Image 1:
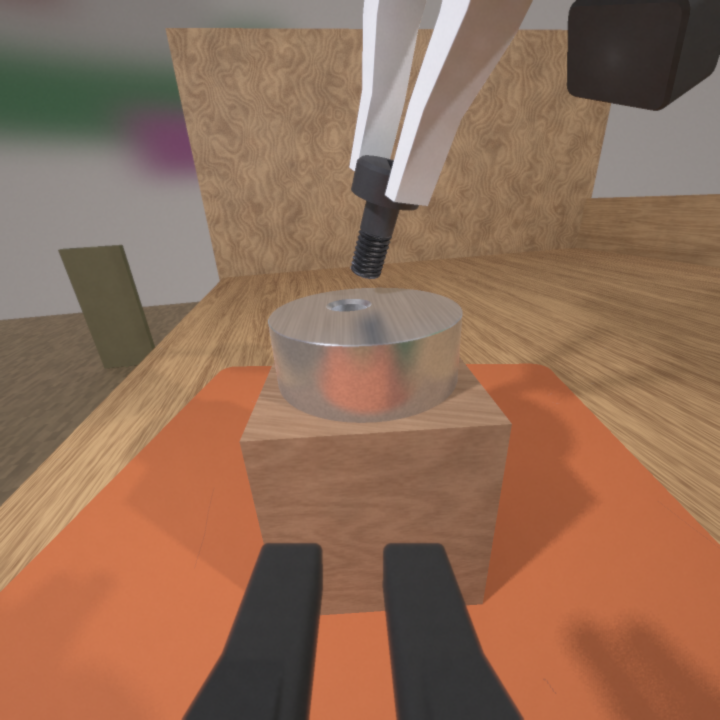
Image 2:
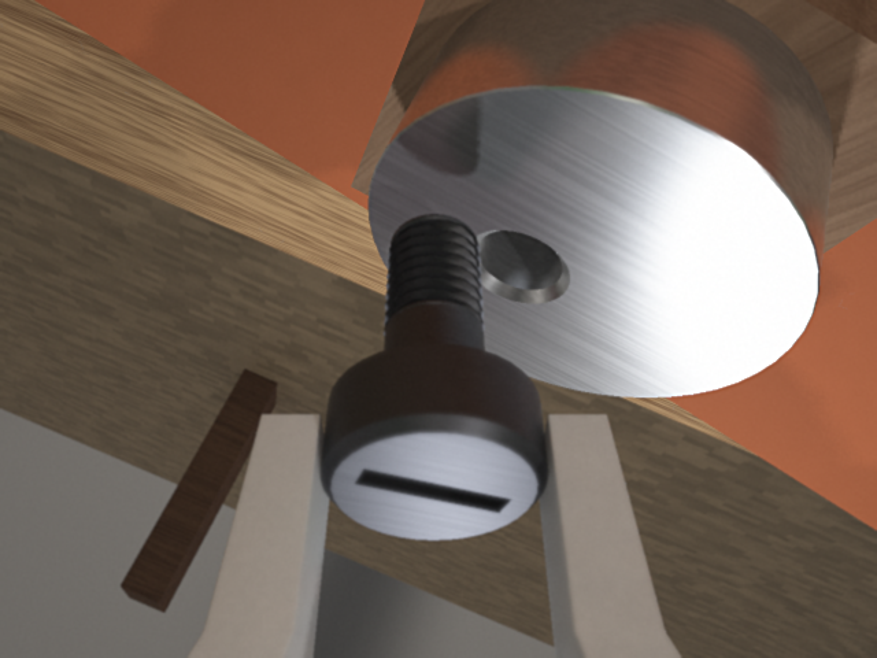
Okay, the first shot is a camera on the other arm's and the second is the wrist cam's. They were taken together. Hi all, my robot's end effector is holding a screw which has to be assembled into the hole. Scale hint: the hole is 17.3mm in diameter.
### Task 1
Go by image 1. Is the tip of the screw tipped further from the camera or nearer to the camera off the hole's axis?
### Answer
Further
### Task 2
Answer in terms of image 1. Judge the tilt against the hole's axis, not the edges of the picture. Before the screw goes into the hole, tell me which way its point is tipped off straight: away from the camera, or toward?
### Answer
Away
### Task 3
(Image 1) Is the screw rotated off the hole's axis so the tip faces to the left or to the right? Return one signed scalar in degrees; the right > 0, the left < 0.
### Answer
-16
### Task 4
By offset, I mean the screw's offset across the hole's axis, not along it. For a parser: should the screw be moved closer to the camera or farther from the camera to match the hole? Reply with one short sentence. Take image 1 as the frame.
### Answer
It should be moved closer to the camera.
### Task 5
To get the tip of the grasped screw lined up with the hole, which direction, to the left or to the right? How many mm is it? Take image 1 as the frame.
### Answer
Left, 8.8 mm
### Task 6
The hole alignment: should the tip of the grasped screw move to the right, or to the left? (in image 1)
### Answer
Left
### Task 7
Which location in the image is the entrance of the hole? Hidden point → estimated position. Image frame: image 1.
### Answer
(348, 304)
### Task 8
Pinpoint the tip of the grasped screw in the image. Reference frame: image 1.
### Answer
(365, 271)
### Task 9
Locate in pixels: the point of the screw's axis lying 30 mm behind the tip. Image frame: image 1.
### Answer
(381, 210)
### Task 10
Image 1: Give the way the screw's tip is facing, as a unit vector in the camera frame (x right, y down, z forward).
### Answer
[-0.22, 0.76, 0.62]
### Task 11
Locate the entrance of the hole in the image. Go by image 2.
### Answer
(516, 268)
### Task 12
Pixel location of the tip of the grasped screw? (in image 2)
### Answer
(434, 246)
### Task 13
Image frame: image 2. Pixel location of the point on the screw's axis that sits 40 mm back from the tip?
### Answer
(434, 438)
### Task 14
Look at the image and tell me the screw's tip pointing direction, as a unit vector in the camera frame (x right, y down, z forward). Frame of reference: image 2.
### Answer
[0.00, -0.74, 0.67]
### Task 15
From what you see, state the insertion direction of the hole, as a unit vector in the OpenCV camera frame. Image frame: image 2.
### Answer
[0.34, -0.79, 0.51]
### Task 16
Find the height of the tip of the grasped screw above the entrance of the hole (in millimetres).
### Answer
11.6 mm
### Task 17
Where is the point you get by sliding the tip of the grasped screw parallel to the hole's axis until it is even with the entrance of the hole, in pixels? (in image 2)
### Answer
(455, 200)
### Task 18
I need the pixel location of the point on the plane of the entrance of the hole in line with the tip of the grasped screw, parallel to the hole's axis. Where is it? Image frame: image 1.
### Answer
(366, 294)
